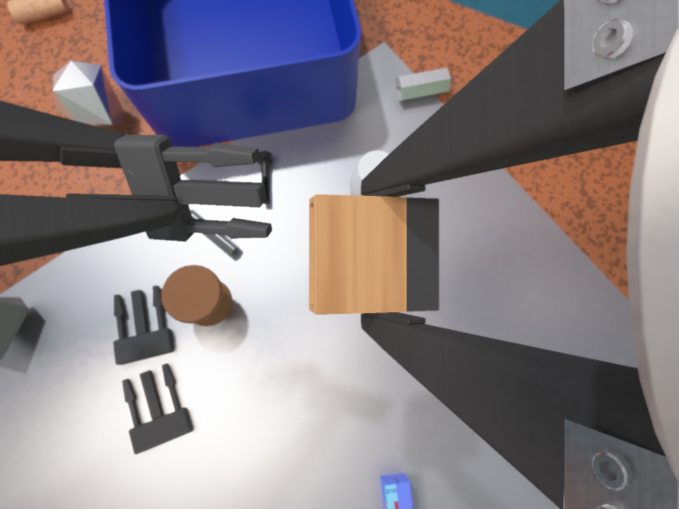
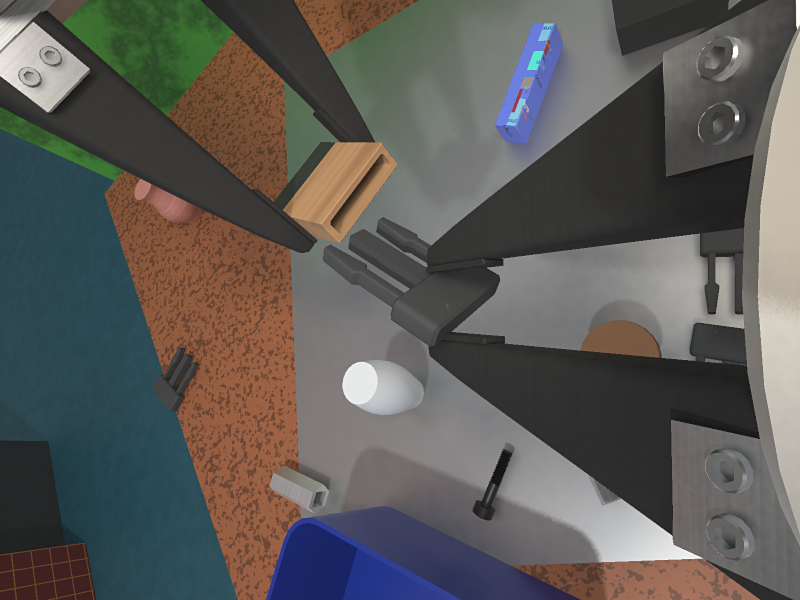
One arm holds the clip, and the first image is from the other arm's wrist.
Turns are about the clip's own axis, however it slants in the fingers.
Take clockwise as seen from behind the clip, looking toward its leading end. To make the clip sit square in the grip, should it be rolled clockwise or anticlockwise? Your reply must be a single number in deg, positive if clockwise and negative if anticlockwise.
30
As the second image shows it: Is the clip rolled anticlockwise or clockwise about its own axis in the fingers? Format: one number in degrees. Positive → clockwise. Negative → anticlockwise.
-30
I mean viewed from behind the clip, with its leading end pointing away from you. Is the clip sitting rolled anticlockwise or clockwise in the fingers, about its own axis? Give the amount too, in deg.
30° anticlockwise
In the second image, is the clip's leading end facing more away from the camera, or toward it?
Away
